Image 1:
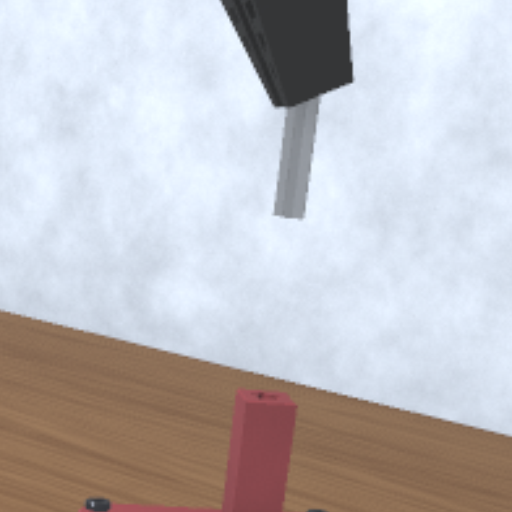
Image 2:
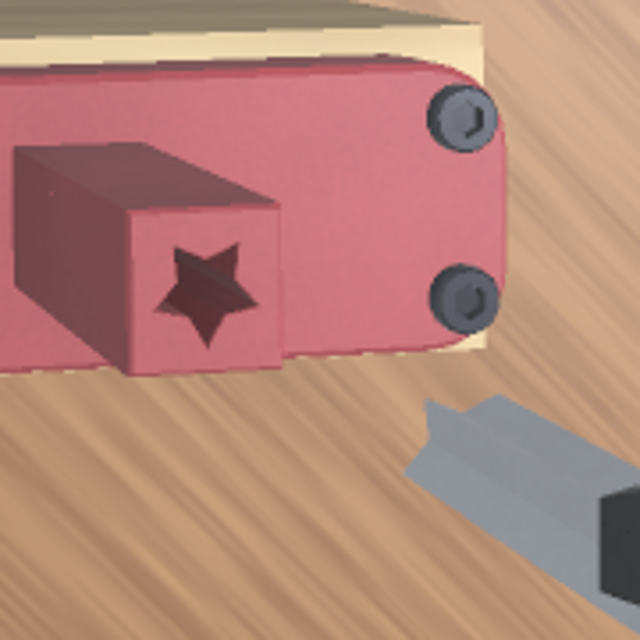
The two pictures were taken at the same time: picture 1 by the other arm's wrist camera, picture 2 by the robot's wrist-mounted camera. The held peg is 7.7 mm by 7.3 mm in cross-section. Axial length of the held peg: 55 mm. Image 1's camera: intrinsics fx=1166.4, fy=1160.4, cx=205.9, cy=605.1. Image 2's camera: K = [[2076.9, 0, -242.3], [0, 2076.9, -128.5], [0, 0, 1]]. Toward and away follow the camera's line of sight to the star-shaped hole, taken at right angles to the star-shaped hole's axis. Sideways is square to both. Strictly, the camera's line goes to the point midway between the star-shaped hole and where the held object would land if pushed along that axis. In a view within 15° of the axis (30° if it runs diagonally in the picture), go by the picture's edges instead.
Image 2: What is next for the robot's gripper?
It's lined up and straight, so slide it straight in.
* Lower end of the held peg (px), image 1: x=289, y=217
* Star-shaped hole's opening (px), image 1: x=266, y=396
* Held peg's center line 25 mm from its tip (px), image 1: x=304, y=105
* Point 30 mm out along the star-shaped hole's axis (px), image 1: x=282, y=276
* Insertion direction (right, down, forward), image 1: [-0.11, 0.92, 0.38]
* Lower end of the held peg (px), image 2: x=462, y=449
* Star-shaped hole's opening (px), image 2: x=206, y=291
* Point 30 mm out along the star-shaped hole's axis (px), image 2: x=364, y=386
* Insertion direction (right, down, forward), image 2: [-0.14, -0.01, 0.99]
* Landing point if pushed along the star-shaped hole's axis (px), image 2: x=206, y=293
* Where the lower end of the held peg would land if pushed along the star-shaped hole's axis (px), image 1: x=266, y=395
